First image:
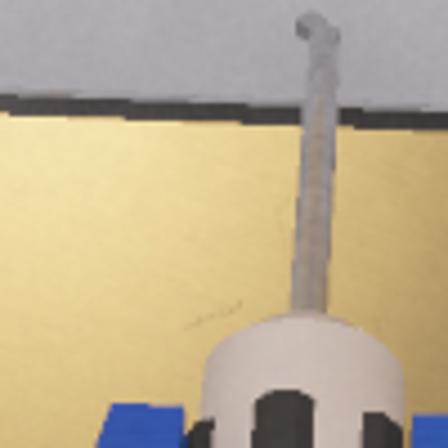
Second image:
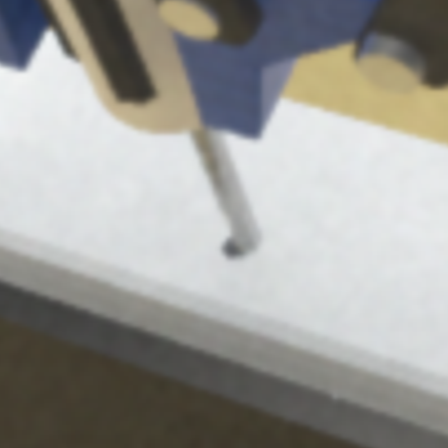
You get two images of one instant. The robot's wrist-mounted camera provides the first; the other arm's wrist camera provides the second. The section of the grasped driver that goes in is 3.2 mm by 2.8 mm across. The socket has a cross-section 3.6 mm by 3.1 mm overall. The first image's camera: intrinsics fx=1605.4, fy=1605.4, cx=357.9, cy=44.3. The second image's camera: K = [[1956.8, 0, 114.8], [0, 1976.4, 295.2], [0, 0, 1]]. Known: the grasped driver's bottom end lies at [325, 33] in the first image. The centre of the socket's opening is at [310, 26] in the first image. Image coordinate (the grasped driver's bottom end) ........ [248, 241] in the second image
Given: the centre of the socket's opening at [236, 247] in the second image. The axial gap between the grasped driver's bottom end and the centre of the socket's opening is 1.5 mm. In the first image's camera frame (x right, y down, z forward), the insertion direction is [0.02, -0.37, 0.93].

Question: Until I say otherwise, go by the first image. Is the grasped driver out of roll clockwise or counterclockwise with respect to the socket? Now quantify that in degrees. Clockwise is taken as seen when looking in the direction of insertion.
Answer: Can't tell exactly from this view: somewhere between 23 degrees clockwise and 11 degrees counterclockwise. I'd look again from closer, or from another side.
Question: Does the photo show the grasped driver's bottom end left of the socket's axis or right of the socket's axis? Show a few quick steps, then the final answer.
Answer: Tip at [325, 33], socket at [310, 26]
Gap along the axis ≈ 1.5 mm
Pushed straight in, it lands at [325, 27]
Its miss has a component of 14.9 px right
Scale that way ≈ 10.23 px/mm
Offset = 14.9 / 10.23 = 1.5 mm
Answer: right
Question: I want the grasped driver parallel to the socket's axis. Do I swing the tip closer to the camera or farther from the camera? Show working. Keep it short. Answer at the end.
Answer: If it were straight, the grasped driver would be seen about 21° from end-on
It's seen about 43° from end-on
Its rear end leans 43 - 21 = 22° farther from the camera, so its tip points closer to the camera
Answer: farther
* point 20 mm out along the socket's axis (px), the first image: [299, 110]
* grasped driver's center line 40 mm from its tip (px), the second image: [174, 55]
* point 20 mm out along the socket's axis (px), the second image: [232, 107]
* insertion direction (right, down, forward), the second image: [0.06, 0.68, 0.73]
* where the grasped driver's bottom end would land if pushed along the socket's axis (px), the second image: [248, 251]
